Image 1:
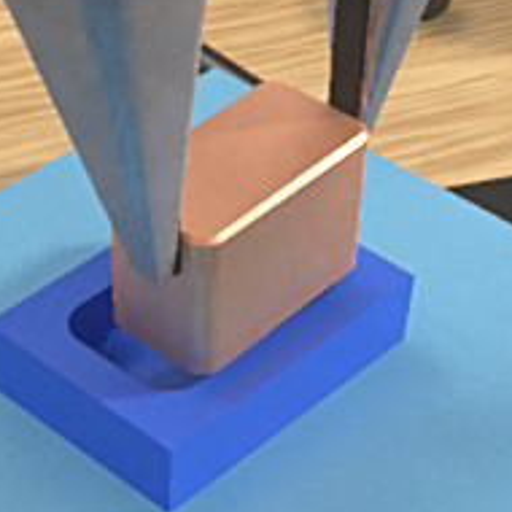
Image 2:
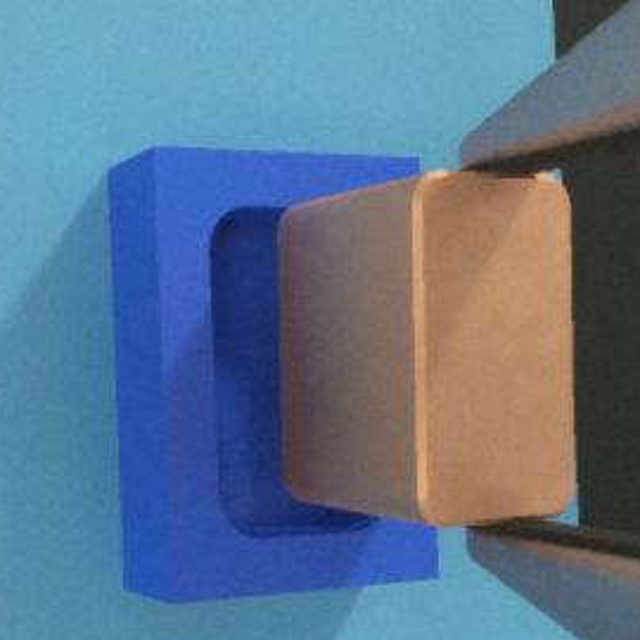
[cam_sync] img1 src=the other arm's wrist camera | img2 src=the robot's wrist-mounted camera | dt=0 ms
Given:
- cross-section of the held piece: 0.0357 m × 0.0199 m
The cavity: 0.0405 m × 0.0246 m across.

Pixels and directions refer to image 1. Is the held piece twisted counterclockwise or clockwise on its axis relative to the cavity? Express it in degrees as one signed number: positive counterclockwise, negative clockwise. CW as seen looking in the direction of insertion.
0
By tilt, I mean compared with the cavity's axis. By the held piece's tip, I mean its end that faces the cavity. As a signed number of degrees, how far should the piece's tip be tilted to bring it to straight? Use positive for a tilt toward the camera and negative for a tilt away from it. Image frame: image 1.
+2°
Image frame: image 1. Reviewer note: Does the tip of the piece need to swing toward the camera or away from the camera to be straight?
The tip needs to swing 2° toward the camera.
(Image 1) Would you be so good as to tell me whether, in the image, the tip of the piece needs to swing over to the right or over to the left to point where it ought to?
It needs to swing 2° over to the left.
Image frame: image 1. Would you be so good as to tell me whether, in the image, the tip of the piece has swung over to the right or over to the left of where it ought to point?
It has swung 2° over to the right.
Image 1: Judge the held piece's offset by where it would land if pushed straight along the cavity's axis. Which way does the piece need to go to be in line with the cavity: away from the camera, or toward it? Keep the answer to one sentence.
It needs to go away from the camera.
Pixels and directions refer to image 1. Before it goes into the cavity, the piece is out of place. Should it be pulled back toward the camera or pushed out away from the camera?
Pushed out
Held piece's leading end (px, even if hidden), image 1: x=236, y=291
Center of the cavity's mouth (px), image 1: x=203, y=298
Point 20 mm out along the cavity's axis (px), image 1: x=209, y=190
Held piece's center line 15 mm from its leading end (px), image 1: x=238, y=212
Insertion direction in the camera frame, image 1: [0.00, 0.68, 0.73]
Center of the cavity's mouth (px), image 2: x=301, y=370
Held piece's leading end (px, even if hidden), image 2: x=347, y=352
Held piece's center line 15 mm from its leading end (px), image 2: x=432, y=349
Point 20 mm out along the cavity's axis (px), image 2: x=411, y=361
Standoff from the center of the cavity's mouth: 2.9 mm
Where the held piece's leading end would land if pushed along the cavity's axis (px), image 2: x=332, y=353
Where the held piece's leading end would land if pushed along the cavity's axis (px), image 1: x=235, y=306
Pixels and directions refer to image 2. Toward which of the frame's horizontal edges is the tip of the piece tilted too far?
Toward the top edge
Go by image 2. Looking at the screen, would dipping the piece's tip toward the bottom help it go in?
Yes
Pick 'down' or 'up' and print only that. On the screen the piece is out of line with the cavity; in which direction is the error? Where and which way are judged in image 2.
up
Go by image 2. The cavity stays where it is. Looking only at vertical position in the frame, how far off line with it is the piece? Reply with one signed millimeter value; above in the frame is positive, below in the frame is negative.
+1.7 mm
